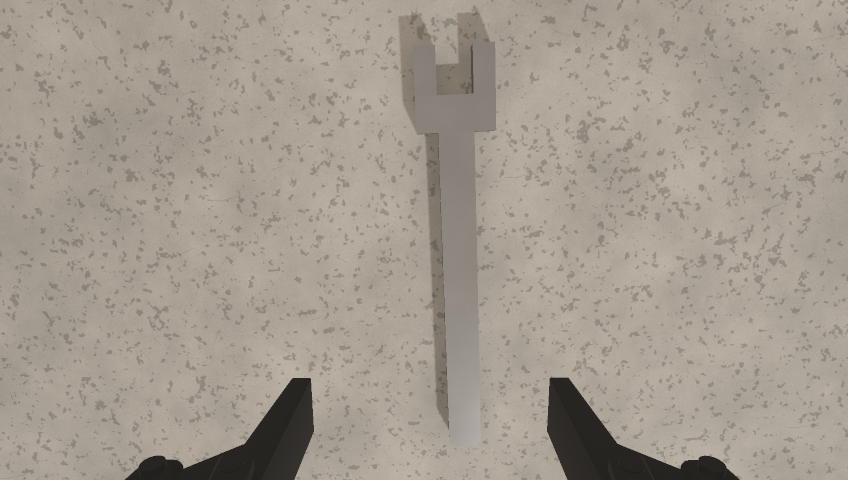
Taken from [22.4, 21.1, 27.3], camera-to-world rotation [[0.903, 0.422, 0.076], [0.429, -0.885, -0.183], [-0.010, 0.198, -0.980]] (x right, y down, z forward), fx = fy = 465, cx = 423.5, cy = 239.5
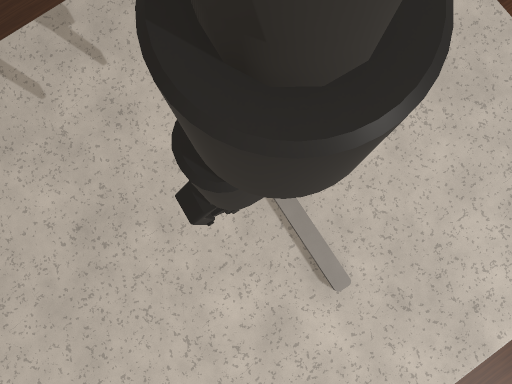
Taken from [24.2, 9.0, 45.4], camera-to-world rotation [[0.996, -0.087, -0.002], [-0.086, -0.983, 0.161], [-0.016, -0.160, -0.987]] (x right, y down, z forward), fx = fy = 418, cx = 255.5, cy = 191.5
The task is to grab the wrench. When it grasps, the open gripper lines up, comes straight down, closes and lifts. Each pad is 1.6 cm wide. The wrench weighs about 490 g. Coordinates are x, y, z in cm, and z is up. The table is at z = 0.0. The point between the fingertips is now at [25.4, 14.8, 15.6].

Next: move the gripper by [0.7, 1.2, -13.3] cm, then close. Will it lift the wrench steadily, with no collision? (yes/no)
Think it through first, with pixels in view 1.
Open fingertips: [390, 261] and [508, 261]
Their height above the table: 2.3 cm
Way in: clear.
Between the pads: nothing. They close 1.2 cm short of it.
Answer: no

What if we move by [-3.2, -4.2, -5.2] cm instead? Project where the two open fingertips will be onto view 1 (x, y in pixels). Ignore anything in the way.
[230, 389] and [393, 389]

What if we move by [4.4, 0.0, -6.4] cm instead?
[447, 362] and [602, 362]

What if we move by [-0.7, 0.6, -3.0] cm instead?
[320, 333] and [514, 332]

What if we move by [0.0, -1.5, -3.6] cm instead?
[320, 385] and [502, 385]
